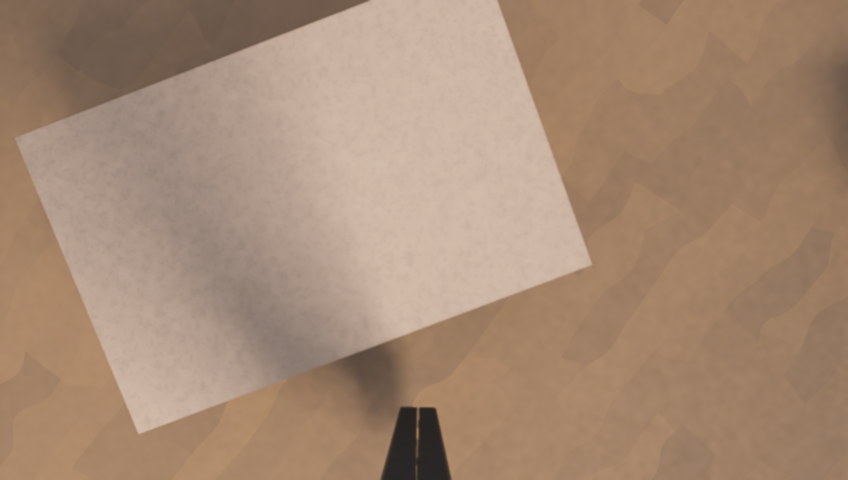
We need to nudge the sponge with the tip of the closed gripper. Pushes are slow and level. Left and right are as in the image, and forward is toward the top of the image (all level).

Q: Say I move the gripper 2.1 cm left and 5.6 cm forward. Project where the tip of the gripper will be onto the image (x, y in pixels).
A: (333, 228)

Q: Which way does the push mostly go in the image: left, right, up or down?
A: up

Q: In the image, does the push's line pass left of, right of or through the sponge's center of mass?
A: Through it

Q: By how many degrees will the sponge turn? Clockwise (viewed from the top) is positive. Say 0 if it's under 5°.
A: 0
